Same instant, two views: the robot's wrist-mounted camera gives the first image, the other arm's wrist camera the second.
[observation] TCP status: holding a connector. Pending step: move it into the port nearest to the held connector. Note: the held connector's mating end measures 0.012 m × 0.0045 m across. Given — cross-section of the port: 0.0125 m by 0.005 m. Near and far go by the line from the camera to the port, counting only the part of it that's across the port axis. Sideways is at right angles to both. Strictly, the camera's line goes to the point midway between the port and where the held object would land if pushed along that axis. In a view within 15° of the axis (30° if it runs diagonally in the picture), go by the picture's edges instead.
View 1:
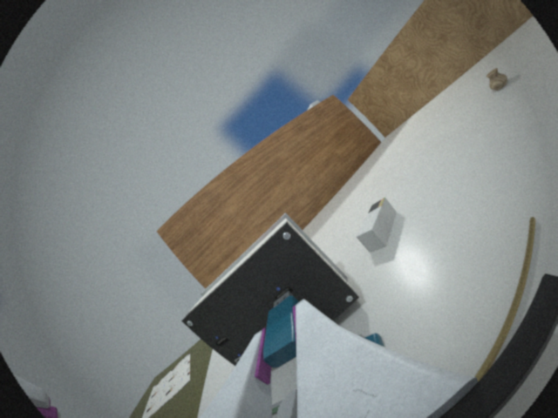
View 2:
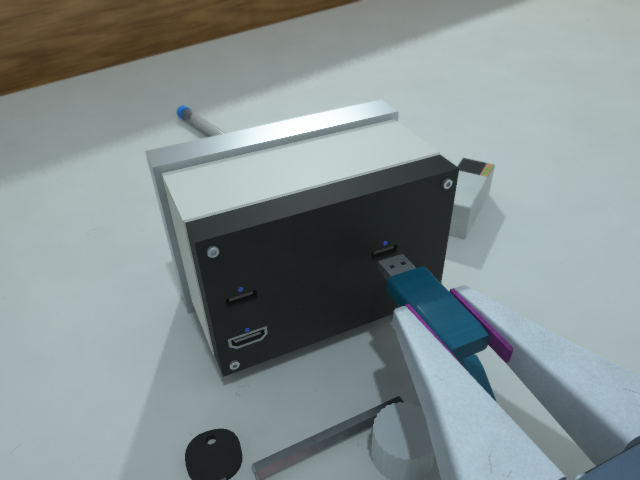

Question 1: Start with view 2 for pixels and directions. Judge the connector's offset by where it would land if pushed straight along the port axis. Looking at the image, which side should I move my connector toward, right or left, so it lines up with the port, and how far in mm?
Right, 1 mm
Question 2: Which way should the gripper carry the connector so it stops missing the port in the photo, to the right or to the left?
It should carry it to the right.
